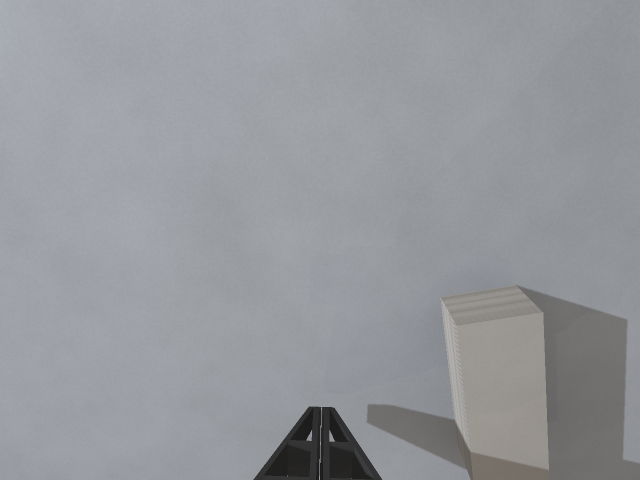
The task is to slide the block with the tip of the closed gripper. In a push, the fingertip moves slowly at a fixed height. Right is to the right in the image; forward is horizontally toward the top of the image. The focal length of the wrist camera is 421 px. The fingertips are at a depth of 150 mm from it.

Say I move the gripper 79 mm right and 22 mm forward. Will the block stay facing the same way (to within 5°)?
No
